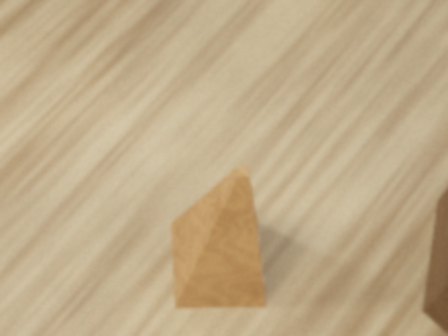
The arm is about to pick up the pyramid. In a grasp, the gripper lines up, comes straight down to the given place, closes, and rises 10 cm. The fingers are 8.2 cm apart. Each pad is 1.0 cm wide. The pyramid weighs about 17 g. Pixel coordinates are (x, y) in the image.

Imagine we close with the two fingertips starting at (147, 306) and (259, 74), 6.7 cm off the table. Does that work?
No
